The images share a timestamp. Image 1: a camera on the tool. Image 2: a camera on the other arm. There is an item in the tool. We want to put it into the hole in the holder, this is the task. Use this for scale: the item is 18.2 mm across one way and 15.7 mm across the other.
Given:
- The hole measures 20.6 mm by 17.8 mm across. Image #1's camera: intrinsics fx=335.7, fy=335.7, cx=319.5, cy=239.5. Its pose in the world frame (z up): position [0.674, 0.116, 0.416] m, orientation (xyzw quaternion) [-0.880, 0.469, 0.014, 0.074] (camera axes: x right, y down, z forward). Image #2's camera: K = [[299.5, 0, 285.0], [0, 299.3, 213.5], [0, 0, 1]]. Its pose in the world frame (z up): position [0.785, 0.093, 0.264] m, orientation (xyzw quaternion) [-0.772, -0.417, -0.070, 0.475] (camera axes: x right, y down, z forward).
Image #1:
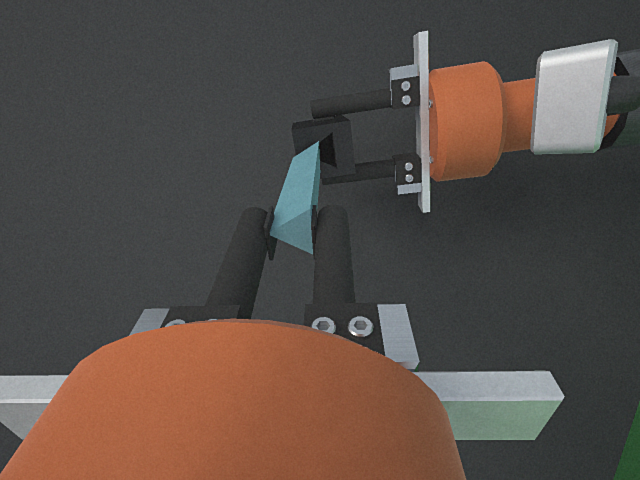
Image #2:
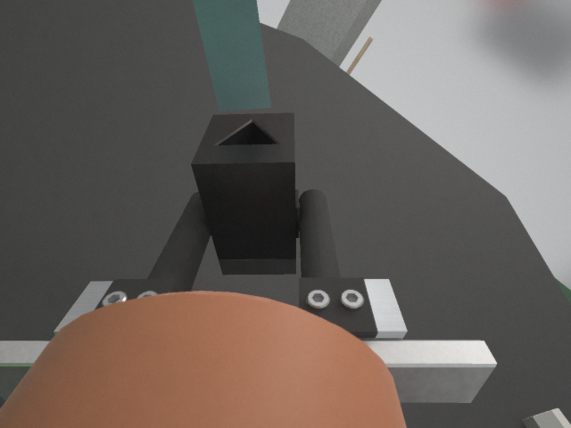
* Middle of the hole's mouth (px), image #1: x=324, y=152
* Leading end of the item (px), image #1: x=310, y=157
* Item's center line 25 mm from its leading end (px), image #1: x=308, y=170
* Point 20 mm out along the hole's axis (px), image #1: x=326, y=158
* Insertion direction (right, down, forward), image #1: [-0.05, -0.41, 0.91]
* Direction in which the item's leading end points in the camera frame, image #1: [0.03, -0.49, 0.87]
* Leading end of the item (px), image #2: x=248, y=104
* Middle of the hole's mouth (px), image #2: x=248, y=135
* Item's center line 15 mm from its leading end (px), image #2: x=239, y=57
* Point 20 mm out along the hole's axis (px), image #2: x=241, y=74
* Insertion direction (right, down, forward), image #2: [0.03, 0.74, 0.67]
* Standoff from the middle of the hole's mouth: 7.2 mm
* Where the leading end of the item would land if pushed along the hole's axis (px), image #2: x=250, y=123
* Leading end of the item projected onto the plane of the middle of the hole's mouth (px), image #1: x=310, y=154
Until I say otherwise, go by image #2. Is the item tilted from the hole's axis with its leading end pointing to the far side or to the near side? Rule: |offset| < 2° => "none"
Near side
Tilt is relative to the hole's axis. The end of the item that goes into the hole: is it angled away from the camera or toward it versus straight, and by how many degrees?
Toward the camera, 6°
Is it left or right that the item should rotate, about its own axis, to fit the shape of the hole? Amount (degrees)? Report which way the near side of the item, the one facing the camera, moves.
6° right
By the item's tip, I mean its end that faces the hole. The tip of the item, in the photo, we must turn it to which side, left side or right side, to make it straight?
left
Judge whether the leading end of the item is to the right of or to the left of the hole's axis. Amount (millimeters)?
1.2 mm right
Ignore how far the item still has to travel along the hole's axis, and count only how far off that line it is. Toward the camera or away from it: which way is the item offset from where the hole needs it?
Away
